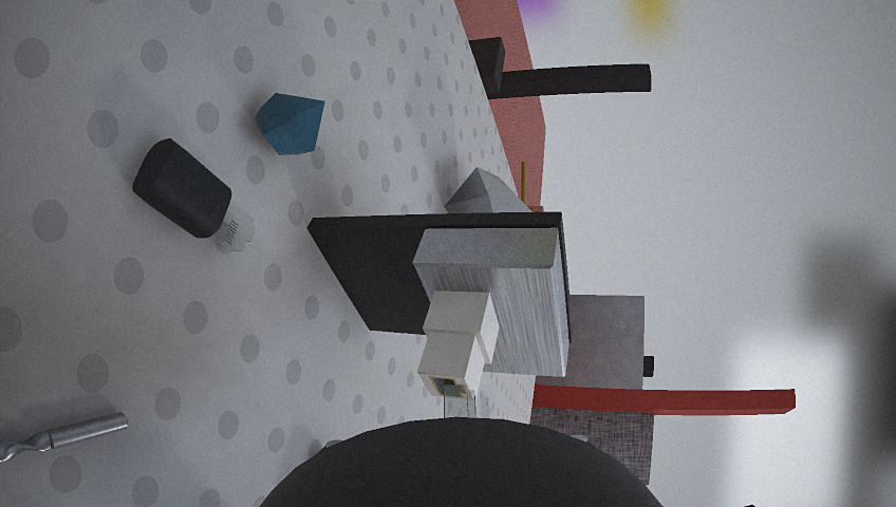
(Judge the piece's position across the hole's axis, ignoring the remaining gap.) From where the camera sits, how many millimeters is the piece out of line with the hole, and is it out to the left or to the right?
3.2 mm, to the right
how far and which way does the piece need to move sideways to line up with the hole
3.2 mm left
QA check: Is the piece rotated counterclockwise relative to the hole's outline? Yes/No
No
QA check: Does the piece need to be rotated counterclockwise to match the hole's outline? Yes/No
Yes
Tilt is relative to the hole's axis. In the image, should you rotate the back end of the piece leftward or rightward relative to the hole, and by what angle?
Leftward, 14°
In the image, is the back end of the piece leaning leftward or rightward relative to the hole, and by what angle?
Rightward, 14°
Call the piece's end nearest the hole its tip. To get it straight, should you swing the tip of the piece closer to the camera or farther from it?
closer
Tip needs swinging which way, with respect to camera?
Toward the camera.
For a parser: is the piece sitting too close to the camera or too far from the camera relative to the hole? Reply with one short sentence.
It is too close to the camera.
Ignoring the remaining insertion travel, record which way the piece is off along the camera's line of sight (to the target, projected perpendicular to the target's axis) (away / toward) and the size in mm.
Toward, 16.4 mm
